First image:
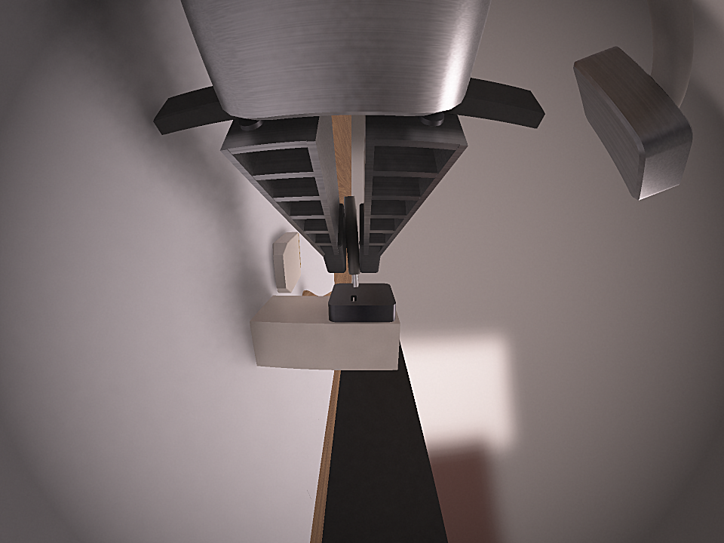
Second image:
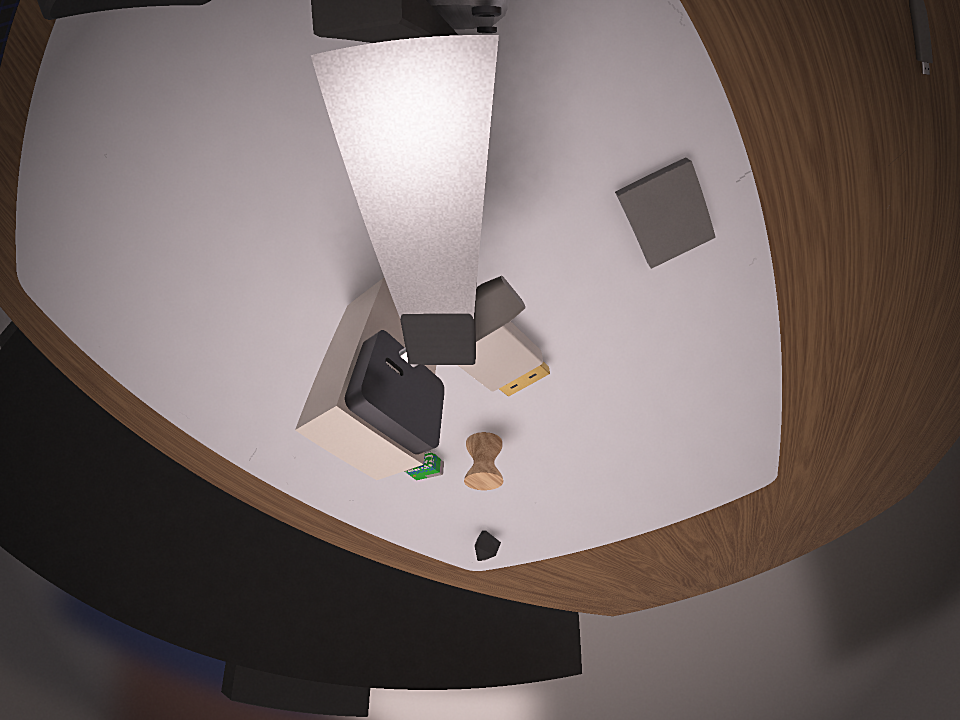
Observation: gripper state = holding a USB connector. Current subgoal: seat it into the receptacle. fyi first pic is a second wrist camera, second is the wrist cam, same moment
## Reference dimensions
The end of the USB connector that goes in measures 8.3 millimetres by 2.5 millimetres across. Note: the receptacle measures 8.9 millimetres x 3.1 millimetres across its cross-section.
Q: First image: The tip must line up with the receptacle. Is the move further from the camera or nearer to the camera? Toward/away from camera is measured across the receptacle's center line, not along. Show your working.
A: The first image: tip at (355, 285), receptacle at (353, 298)
The second image: tip at (407, 359), receptacle at (394, 366)
Let g be the gap along the axis, d the offset away from the first image's camera, and s the offset to the right in the first image
s ≈ 1.1 mm
In the first image it looks 6.2 mm out along the axis: 0.94 g + 0.33 d = 6.2
In the second image it looks 0.1 mm across the axis (down is positive): 0.84 d + 0.55 s = 0.1
Solving: g = 6.8 mm, d = -0.6 mm
Final answer: Further

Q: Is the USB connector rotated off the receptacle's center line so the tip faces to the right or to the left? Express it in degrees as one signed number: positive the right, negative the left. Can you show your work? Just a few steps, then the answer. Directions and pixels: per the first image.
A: Tip at (355, 285)
30 mm back along its center line: (351, 222)
If it were straight, that would be at (355, 221)
The difference has a component of 4.3 px to the left
At about 2.19 px/mm, that's 4.3 / 2.19 = 2.0 mm
Its tail end leans asin(2.0 / 30) = 4° that way, so its tip points to the right
Final answer: 4

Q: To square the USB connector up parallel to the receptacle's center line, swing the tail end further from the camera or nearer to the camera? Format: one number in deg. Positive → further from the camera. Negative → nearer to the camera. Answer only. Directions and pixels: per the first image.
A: 1
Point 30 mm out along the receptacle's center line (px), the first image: (353, 236)
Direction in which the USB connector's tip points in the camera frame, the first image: [0.06, 0.97, 0.25]
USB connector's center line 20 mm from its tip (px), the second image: (454, 329)
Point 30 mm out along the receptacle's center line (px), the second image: (464, 327)
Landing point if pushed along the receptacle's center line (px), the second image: (392, 368)
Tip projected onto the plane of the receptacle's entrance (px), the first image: (355, 298)

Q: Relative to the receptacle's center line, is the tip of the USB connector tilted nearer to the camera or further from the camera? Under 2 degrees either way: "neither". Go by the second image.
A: Nearer

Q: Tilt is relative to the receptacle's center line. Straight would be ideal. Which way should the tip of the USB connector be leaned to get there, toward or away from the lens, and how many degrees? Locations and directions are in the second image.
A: Away from the lens, 3°
